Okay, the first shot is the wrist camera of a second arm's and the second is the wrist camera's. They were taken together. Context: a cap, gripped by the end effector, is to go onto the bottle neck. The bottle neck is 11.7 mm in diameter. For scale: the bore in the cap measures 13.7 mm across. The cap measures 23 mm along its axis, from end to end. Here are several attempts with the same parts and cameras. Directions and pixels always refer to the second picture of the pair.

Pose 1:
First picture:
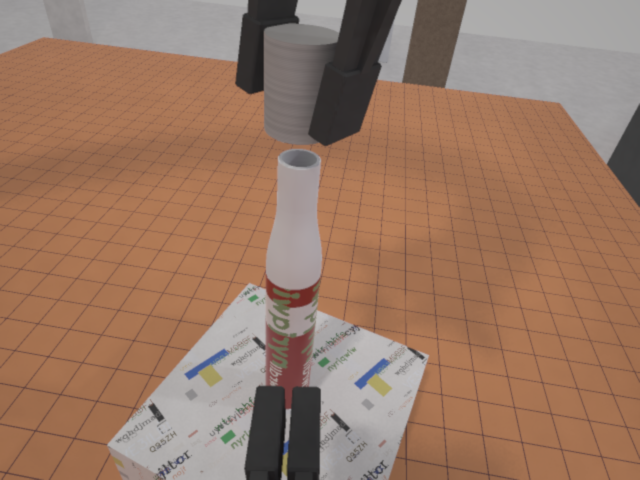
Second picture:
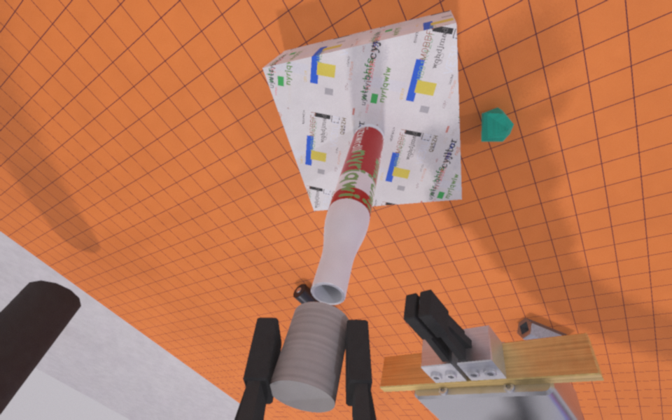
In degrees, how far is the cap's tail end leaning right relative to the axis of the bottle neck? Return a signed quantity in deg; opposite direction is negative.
0

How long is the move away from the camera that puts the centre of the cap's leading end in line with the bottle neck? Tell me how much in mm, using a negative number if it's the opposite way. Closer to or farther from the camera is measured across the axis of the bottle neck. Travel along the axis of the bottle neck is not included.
-1
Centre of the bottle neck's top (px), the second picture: (327, 294)
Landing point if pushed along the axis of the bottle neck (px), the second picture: (327, 296)

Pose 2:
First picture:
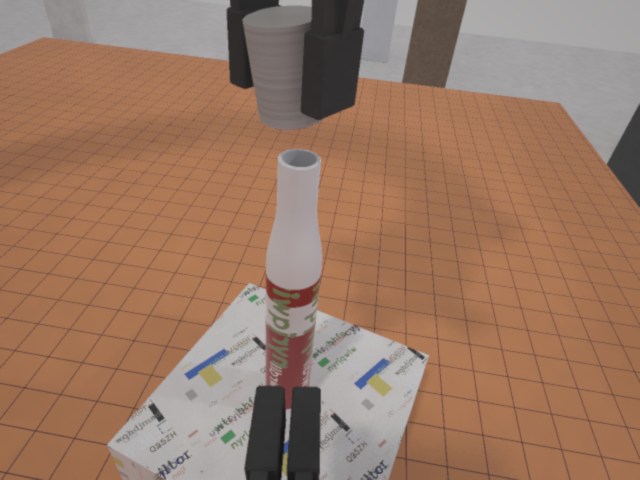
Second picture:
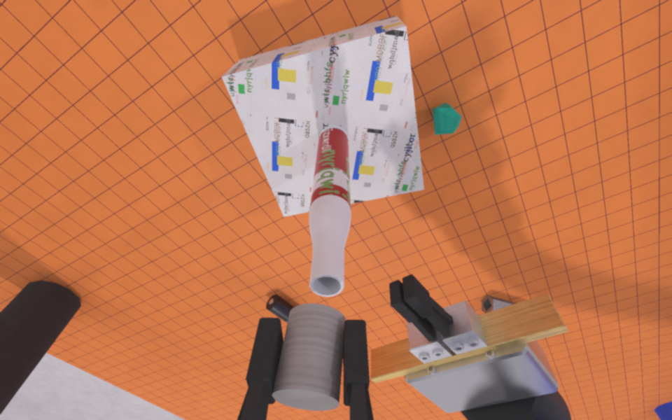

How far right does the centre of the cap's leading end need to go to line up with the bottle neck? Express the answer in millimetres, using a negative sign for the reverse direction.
+2

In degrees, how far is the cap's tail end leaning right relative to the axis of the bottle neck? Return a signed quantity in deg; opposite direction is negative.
-4

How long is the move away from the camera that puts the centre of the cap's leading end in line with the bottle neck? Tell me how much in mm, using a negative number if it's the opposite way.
-1
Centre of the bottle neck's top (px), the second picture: (326, 286)
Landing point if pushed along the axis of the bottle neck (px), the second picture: (319, 287)
